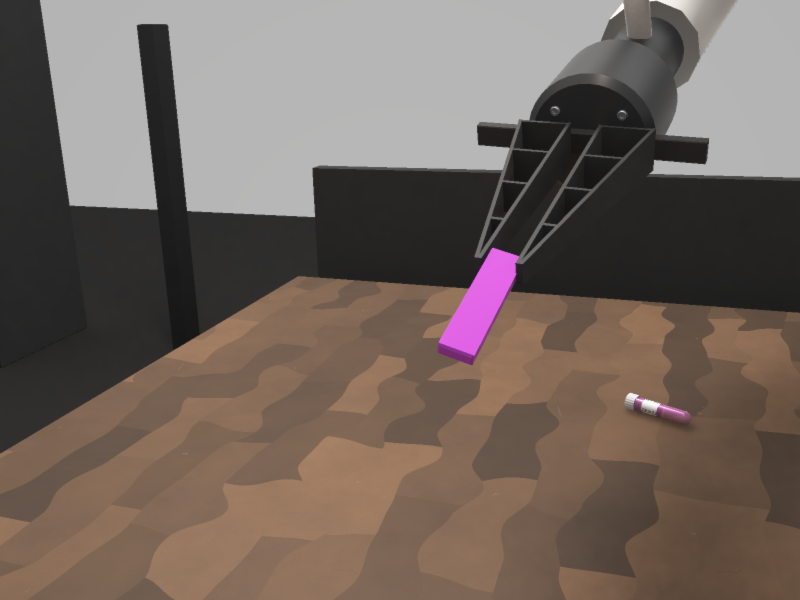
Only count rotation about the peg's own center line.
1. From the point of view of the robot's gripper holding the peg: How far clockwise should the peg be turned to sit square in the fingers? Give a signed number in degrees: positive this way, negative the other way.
+14.0
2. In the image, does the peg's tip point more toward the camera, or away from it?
toward
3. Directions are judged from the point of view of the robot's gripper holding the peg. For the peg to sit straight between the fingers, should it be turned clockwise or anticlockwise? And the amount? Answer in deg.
clockwise, 14.0 degrees
